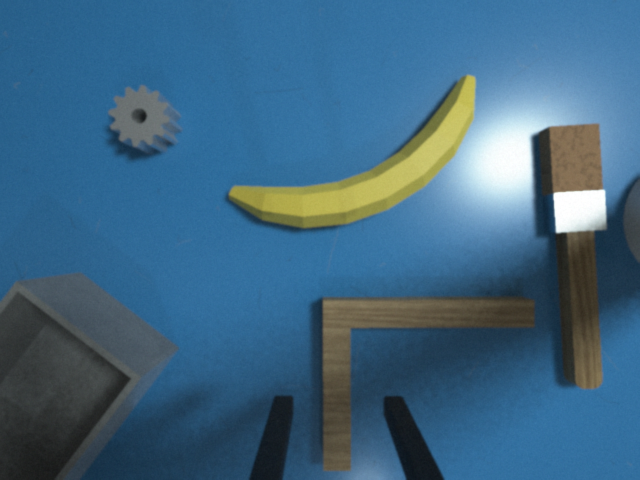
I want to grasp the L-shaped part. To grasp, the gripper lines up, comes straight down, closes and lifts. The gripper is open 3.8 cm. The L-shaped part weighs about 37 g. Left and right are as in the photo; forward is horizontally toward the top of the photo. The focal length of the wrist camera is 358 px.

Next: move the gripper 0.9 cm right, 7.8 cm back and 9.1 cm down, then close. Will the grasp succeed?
Yes.

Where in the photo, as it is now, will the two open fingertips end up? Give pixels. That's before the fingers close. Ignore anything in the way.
[317, 457] and [373, 457]
